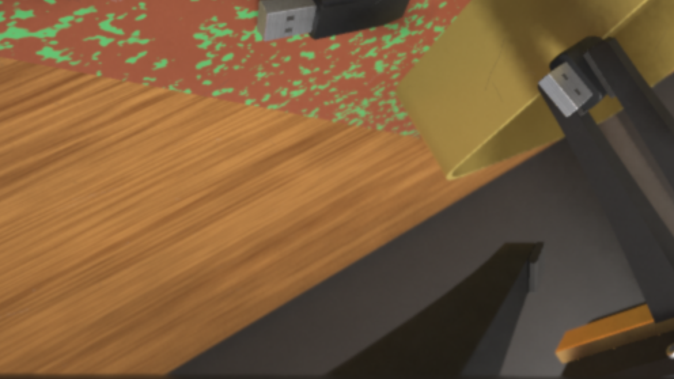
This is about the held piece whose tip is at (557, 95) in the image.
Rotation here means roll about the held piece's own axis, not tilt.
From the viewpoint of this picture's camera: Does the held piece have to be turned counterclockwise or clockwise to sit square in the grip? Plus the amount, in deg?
7° clockwise
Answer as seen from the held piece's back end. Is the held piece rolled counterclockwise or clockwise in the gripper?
Clockwise
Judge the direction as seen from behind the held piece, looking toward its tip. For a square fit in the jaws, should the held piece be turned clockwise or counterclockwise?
Counterclockwise
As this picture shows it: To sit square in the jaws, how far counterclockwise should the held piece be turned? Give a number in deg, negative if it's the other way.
-7
